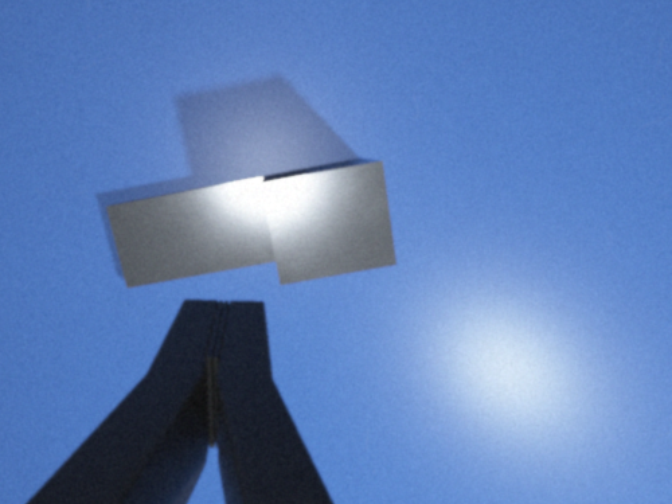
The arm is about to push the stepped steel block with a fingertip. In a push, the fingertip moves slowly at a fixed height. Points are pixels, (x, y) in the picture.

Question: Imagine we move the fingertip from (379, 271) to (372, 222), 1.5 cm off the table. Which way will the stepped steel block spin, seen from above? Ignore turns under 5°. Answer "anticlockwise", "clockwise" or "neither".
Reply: anticlockwise
